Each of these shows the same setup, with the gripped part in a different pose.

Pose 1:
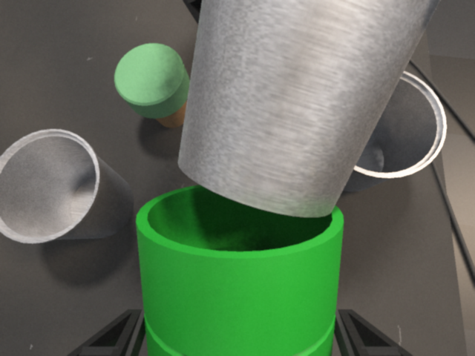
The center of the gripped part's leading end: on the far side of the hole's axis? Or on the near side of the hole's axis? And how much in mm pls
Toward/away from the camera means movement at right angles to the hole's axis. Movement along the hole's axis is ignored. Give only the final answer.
far side, 4 mm
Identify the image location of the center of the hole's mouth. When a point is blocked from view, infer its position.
x=239, y=208

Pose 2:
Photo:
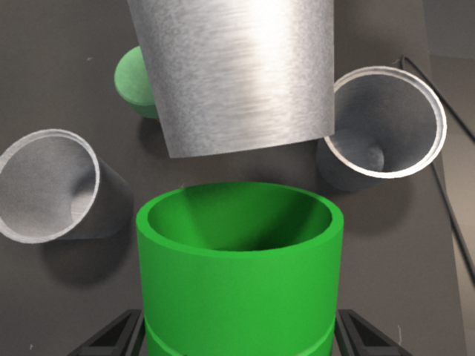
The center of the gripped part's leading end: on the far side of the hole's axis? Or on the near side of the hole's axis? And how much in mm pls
far side, 5 mm
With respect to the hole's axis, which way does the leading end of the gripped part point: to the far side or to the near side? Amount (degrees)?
near side, 7 degrees
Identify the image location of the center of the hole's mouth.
x=239, y=208

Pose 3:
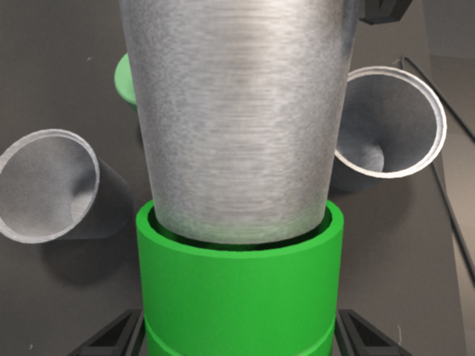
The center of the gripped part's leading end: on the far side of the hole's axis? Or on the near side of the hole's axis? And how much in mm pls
0 mm
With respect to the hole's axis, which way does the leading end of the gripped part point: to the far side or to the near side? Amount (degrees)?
0 degrees
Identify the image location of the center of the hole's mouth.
x=239, y=208

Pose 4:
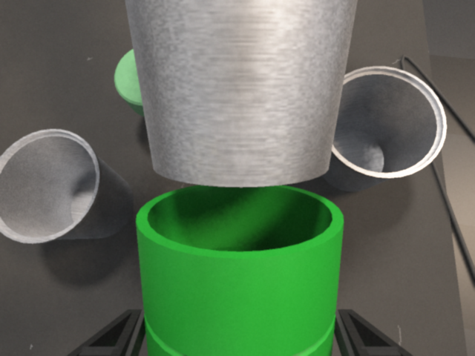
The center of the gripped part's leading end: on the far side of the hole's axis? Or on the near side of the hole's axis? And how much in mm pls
0 mm
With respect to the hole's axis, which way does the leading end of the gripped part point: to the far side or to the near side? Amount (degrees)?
0 degrees
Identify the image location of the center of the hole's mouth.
x=239, y=208

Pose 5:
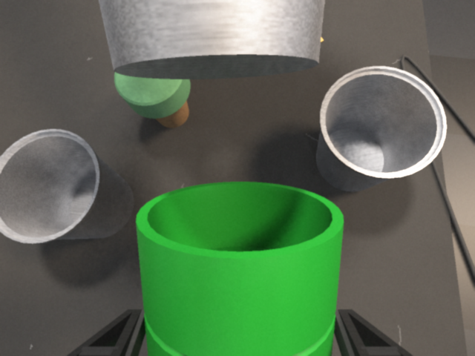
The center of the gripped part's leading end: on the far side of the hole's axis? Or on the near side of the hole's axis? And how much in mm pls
near side, 5 mm
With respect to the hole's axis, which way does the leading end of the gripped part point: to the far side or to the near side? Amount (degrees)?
near side, 2 degrees
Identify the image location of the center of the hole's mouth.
x=239, y=208

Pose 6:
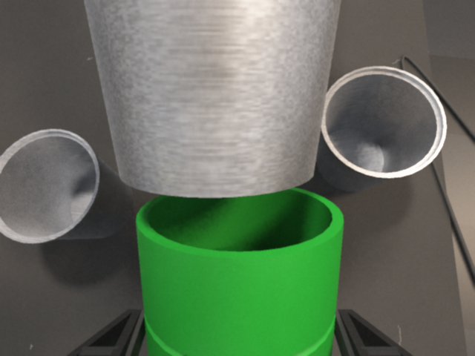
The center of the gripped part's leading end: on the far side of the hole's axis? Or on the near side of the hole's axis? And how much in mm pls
near side, 7 mm
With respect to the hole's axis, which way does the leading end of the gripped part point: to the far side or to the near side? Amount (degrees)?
0 degrees
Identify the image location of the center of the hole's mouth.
x=239, y=208

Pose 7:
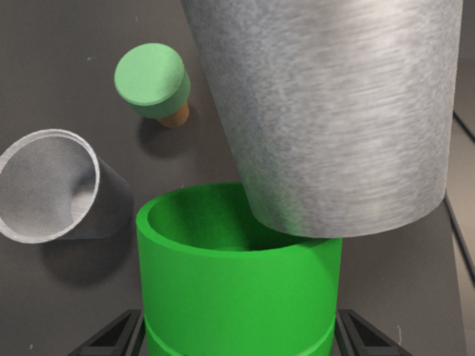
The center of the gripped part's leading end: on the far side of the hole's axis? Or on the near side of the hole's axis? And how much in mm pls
near side, 2 mm
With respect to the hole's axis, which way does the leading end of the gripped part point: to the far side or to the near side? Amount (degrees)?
far side, 5 degrees
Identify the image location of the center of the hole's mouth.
x=239, y=208

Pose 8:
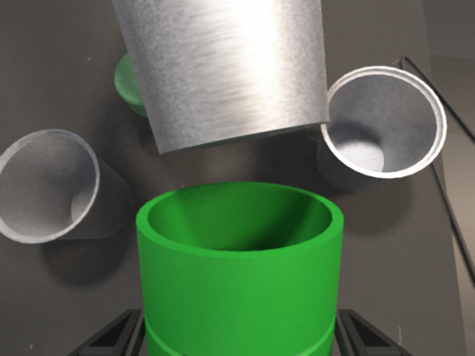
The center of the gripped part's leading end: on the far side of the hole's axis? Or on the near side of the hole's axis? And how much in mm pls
far side, 2 mm
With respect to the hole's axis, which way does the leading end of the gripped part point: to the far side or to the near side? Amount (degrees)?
near side, 10 degrees
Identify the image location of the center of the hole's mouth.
x=239, y=208
